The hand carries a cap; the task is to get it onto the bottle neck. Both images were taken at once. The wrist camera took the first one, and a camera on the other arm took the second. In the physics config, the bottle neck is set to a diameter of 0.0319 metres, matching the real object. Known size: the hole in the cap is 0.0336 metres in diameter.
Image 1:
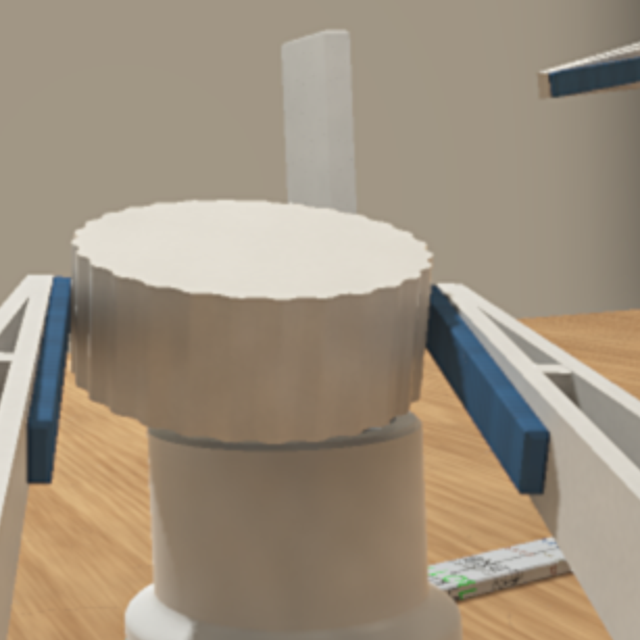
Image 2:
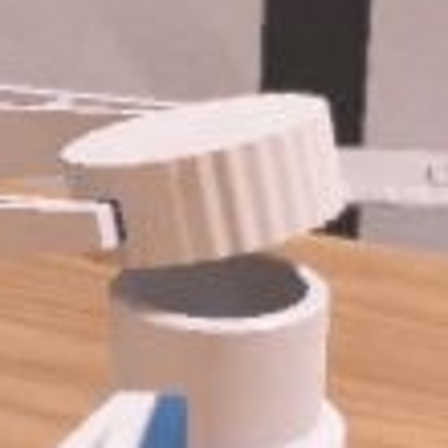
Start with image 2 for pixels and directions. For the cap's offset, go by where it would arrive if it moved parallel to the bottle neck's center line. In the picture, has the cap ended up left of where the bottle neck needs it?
Yes
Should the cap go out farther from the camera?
No
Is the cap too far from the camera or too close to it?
Too far from the camera, by 7 mm.
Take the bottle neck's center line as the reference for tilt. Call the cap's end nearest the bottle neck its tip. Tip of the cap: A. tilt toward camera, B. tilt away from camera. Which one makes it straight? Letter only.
B
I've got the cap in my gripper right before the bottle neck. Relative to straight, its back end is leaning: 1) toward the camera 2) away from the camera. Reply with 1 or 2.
2
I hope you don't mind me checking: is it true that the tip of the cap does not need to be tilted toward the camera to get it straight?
Yes
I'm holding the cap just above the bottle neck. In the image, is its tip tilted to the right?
Yes
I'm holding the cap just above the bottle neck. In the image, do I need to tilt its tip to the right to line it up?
No
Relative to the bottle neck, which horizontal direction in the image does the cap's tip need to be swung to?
Left
